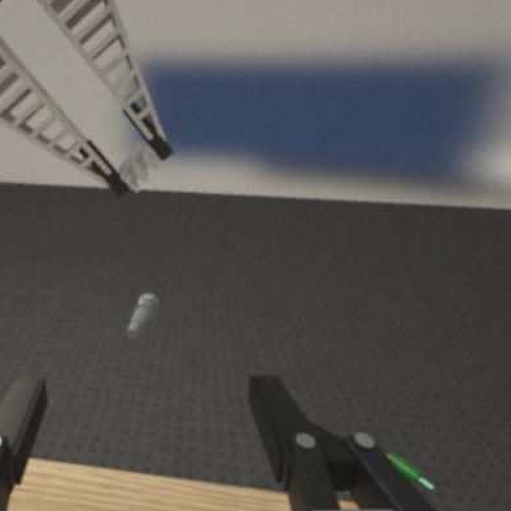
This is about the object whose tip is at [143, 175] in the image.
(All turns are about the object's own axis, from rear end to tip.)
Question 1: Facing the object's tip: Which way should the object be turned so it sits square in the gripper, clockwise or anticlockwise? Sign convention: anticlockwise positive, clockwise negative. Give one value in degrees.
-11
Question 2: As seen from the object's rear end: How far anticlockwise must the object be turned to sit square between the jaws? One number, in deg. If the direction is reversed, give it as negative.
11
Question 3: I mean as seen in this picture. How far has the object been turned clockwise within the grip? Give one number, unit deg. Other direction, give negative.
-11
